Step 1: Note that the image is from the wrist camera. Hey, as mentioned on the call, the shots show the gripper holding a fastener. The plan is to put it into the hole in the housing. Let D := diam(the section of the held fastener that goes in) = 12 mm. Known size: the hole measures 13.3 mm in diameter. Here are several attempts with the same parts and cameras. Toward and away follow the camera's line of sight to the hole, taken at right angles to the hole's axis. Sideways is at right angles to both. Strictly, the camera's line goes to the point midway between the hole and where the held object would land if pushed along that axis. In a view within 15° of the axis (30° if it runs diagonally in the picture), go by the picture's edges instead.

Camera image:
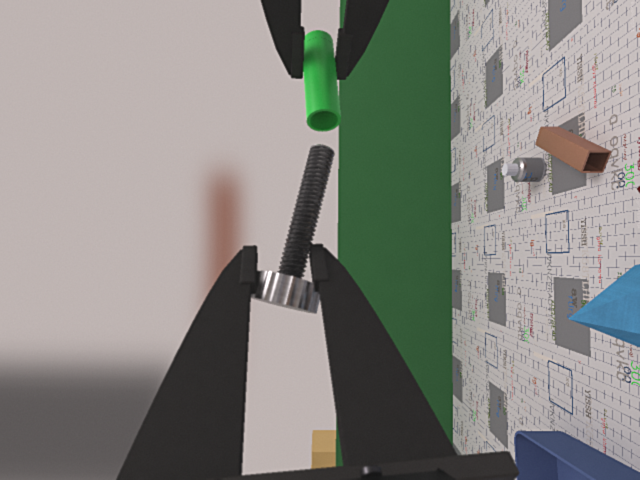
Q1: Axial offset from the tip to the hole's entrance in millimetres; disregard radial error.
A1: 15 mm

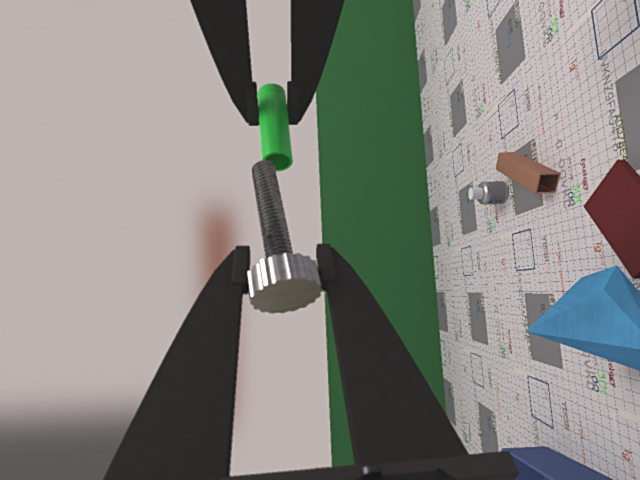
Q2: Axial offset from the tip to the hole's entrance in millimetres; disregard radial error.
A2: 8 mm

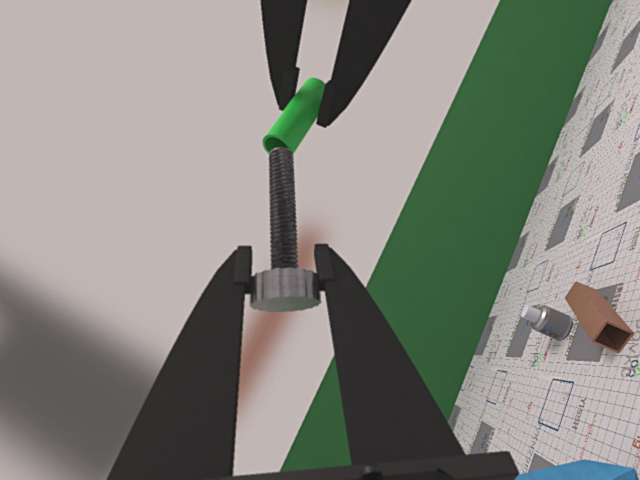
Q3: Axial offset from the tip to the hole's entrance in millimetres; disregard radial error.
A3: 5 mm

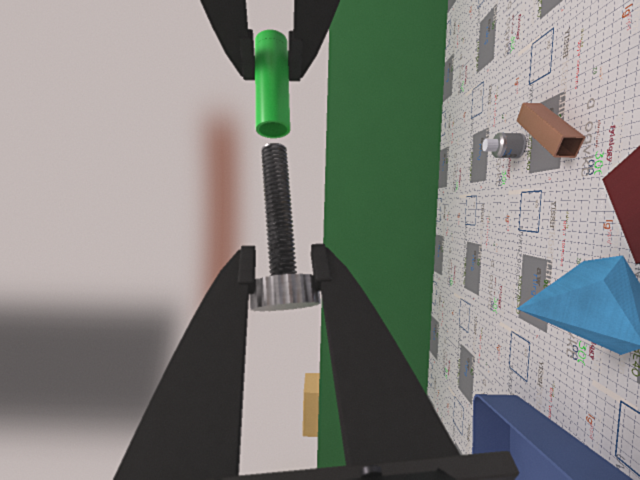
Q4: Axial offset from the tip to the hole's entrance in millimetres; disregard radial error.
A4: 11 mm

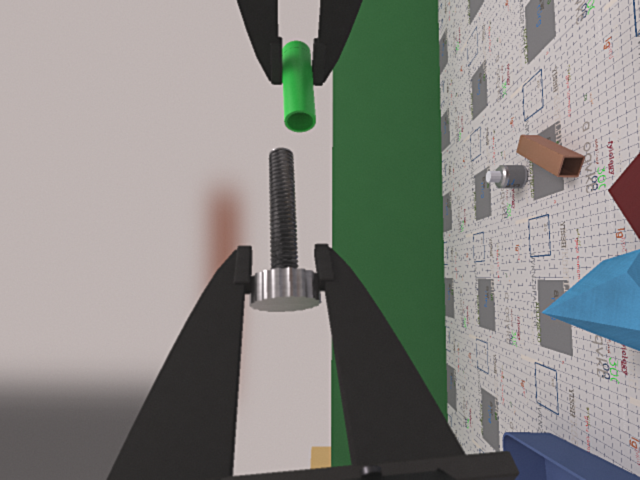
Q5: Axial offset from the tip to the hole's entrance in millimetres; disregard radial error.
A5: 22 mm

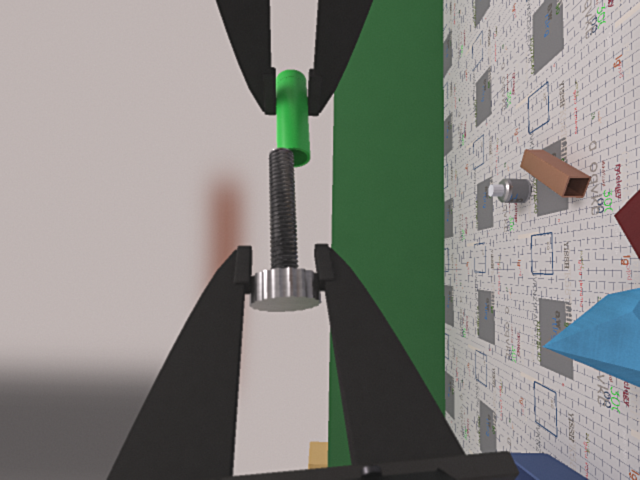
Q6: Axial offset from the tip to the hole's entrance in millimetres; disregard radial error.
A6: 0 mm

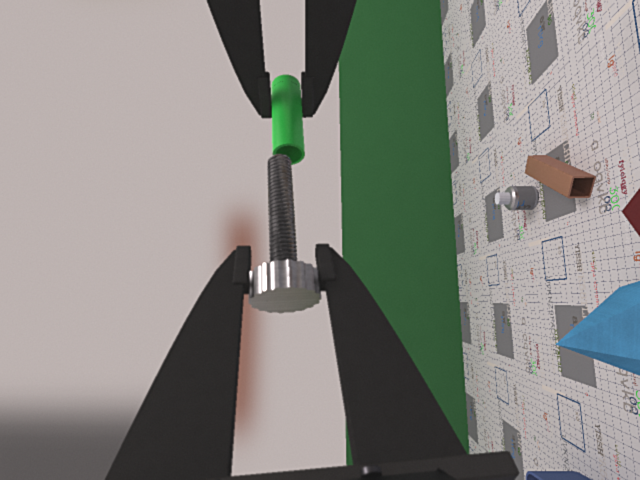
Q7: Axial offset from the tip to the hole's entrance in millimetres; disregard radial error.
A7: 6 mm

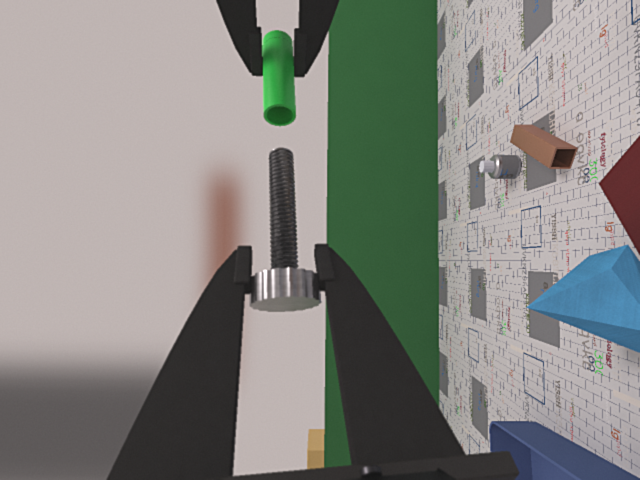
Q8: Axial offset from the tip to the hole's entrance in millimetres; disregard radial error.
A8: 23 mm
